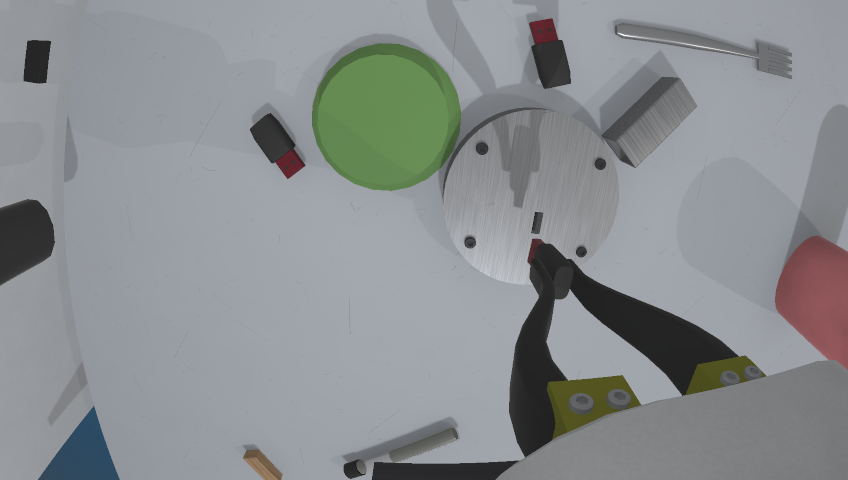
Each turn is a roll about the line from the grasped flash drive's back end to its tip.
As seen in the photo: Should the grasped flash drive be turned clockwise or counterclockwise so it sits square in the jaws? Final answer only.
counterclockwise
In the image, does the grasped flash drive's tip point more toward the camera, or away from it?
away
